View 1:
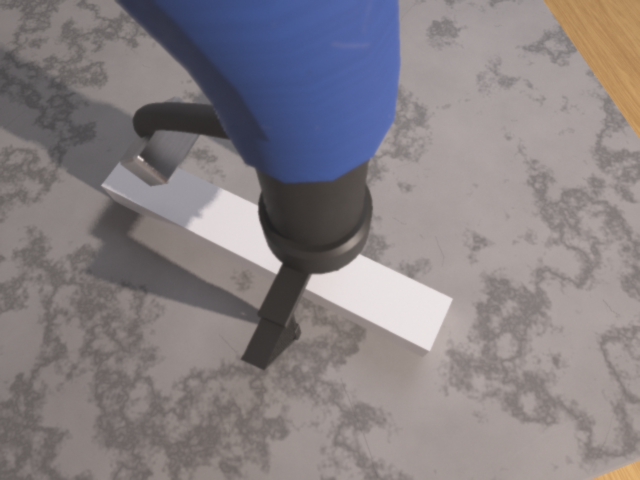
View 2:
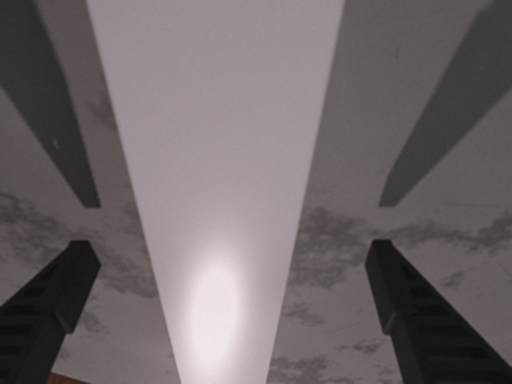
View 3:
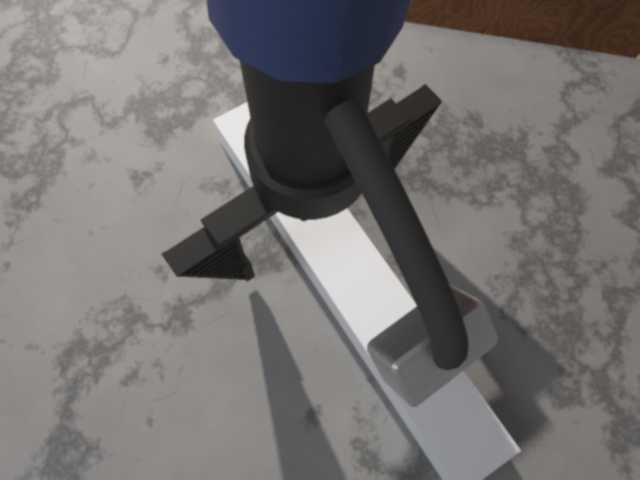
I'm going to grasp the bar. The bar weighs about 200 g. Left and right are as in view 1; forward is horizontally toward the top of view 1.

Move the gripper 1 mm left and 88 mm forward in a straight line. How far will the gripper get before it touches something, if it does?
About 27 mm
